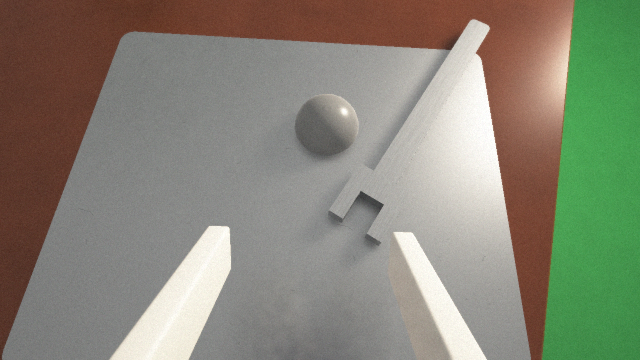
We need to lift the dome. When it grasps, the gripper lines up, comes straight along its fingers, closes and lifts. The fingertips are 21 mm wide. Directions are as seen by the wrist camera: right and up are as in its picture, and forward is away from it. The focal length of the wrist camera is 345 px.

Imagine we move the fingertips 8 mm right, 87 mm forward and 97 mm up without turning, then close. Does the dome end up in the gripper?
No

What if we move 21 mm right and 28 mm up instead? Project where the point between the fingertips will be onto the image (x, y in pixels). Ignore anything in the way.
[358, 186]

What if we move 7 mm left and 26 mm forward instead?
[297, 240]
